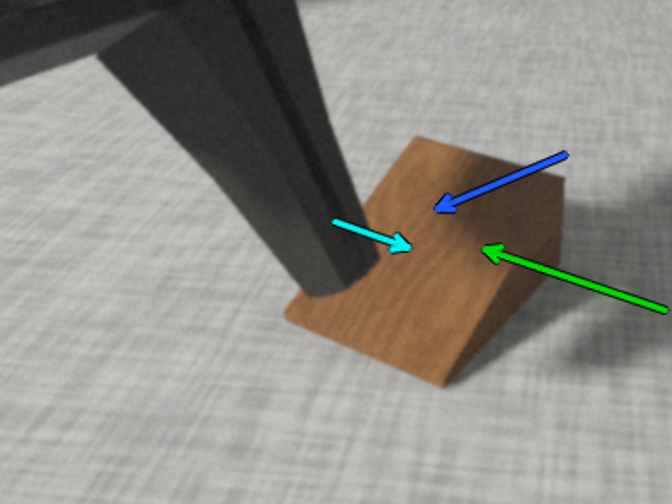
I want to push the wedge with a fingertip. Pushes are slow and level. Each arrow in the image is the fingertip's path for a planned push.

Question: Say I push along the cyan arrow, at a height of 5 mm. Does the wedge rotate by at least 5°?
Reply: No
